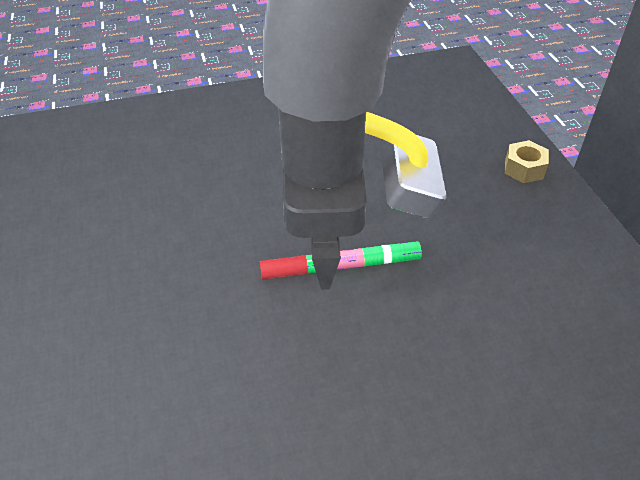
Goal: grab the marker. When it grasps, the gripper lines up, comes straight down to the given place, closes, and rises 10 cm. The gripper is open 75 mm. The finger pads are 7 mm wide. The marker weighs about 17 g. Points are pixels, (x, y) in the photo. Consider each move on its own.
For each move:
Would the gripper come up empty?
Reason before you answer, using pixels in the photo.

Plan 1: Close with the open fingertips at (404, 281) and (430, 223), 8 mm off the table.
Way in: clear.
The fingers overlap it by 8 mm from their tips.
They only catch its edge, so the first finger pushes it aside.
Answer: Yes.

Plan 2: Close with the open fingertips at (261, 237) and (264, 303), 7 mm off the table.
Way in: clear.
The fingers overlap it by 10 mm from their tips.
Width at the pads: 15 mm
Once gripped, the pads press on it head-on.
Weight: about 17 g
Center of mass: (340, 260), 68 mm horizontally from the middle of where it's gripped
The pads can hold that.
Answer: No.

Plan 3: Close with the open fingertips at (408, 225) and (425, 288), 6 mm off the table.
Way in: clear.
The fingers overlap it by 10 mm from their tips.
Width at the pads: 15 mm
Once gripped, the pads press on it head-on.
Weight: about 17 g
Center of mass: (340, 260), 68 mm horizontally from the middle of where it's gripped
The pads can hold that.
Answer: No.
